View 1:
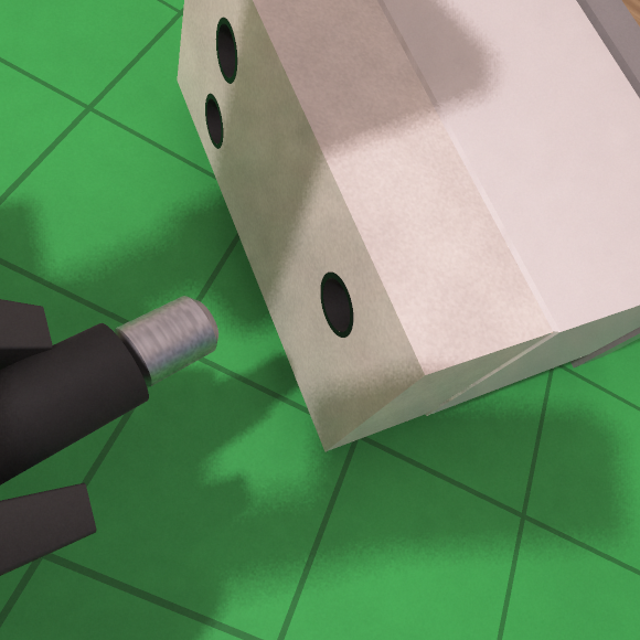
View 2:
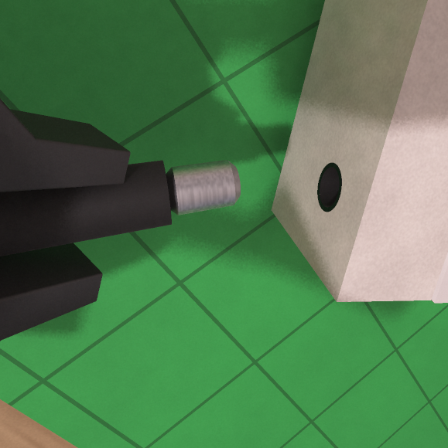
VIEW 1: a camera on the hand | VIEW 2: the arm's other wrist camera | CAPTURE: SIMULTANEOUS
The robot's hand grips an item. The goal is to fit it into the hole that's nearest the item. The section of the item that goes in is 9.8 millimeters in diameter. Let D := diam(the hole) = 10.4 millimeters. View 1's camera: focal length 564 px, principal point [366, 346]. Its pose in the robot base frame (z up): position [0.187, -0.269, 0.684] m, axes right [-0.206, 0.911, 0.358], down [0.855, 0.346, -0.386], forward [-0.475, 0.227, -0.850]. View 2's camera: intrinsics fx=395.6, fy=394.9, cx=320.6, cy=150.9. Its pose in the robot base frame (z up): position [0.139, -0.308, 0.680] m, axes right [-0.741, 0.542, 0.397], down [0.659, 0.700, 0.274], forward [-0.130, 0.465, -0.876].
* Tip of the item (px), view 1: [205, 320]
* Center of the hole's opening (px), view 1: [336, 305]
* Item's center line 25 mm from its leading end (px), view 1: [47, 402]
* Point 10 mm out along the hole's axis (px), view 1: [287, 316]
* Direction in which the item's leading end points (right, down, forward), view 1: [0.70, -0.47, 0.54]
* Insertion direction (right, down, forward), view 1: [0.85, -0.25, 0.47]
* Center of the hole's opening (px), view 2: [329, 187]
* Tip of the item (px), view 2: [236, 181]
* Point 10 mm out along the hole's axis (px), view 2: [293, 182]
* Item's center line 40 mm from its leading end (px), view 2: [6, 216]
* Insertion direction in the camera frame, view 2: [0.88, 0.16, 0.45]
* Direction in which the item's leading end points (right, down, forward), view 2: [0.90, -0.12, 0.41]
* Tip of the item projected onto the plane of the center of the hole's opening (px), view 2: [339, 194]
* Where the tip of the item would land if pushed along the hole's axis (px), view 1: [346, 288]
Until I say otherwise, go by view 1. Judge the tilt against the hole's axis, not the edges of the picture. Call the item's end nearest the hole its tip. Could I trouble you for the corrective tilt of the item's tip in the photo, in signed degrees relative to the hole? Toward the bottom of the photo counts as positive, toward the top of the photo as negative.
+14.0°
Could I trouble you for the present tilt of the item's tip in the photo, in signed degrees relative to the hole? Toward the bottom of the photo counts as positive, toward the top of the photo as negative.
-14.0°
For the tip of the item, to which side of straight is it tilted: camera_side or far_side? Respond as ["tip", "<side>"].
["tip", "far_side"]
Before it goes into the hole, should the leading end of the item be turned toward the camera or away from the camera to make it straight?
toward
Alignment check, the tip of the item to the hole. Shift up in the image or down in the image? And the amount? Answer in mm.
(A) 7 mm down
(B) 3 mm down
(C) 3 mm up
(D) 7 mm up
B
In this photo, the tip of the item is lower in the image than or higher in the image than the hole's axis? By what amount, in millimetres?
Higher, 3 mm
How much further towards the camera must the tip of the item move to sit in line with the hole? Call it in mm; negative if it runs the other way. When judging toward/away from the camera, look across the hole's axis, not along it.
-5
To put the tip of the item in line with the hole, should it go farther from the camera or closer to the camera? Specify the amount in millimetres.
Farther, 5 mm
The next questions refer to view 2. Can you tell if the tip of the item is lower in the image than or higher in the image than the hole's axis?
Lower
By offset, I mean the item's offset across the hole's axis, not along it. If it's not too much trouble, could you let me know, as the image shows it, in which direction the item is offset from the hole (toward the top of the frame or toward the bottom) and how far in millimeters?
Toward the bottom of the frame, 1 mm
